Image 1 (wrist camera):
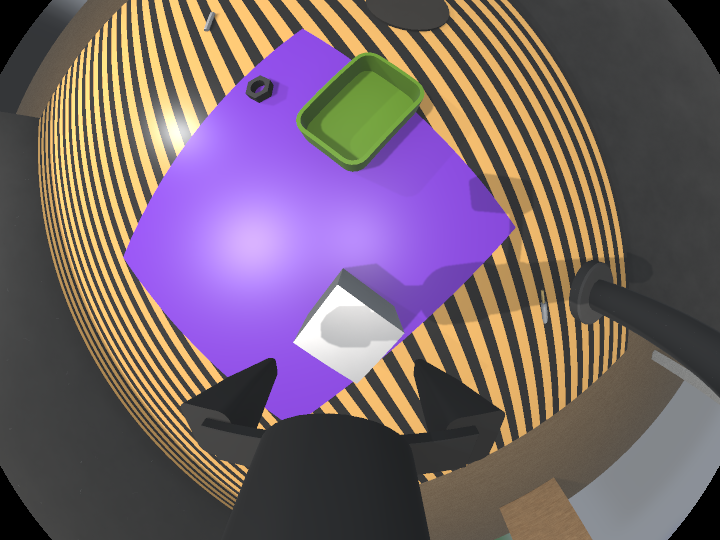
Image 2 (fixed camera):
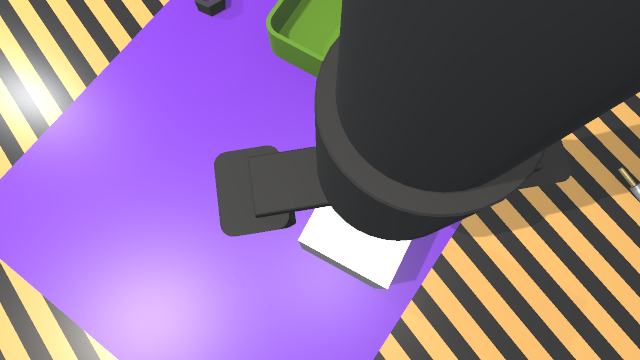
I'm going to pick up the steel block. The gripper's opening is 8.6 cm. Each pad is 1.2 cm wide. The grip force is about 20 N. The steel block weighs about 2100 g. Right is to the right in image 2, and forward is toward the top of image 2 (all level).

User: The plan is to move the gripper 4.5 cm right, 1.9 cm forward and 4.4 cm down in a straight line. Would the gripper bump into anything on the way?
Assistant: No.
